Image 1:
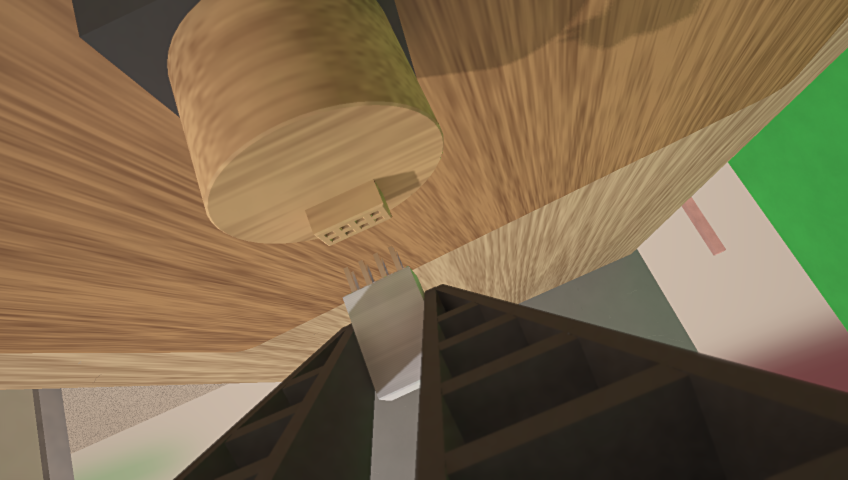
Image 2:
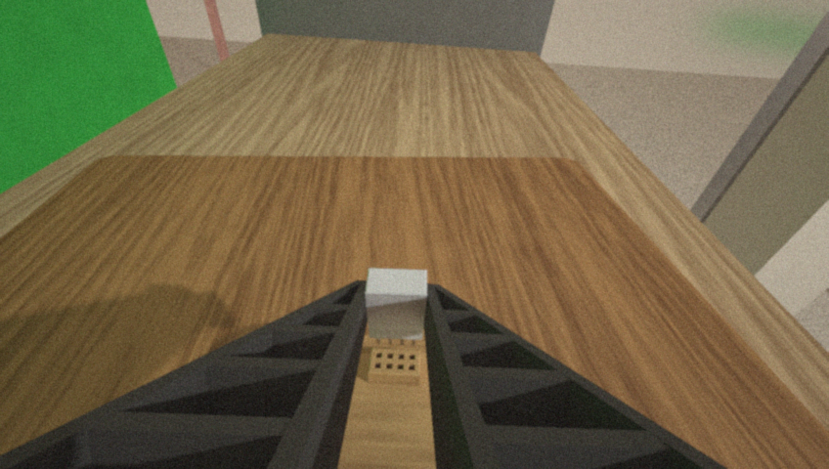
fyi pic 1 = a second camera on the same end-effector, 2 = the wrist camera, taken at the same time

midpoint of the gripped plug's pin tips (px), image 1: (370, 260)
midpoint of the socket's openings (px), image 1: (355, 226)
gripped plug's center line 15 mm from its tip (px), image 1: (395, 323)
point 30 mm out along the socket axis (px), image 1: (406, 359)
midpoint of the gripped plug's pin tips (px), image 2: (396, 337)
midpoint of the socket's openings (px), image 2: (395, 360)
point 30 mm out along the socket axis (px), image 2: (397, 298)
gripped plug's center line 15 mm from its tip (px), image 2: (396, 310)
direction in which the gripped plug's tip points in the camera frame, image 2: [-0.04, 0.71, 0.70]
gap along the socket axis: 7.2 mm
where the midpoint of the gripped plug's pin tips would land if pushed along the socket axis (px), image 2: (395, 350)
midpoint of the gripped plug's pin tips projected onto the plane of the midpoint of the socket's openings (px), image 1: (359, 231)

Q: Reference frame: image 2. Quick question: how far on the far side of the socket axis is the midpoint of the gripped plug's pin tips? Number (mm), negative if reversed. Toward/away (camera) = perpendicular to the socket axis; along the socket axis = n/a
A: 3.5

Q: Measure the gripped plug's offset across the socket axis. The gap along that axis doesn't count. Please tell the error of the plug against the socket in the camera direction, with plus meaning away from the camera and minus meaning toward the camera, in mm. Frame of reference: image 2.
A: +3.5 mm

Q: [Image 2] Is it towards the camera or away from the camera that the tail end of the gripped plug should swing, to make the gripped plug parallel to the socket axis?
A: away

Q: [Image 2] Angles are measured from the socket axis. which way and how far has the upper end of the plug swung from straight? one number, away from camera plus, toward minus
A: -4°

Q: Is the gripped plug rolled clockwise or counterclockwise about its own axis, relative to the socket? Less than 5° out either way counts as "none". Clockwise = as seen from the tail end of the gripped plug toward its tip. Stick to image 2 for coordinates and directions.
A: none

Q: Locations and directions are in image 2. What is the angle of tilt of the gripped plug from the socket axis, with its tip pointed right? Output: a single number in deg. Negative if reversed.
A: 1

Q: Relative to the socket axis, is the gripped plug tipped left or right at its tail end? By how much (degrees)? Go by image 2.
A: 1° left

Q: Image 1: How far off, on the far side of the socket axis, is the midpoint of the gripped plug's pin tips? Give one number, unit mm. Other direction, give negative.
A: 3.5

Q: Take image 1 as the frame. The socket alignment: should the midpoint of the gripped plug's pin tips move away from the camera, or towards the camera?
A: towards
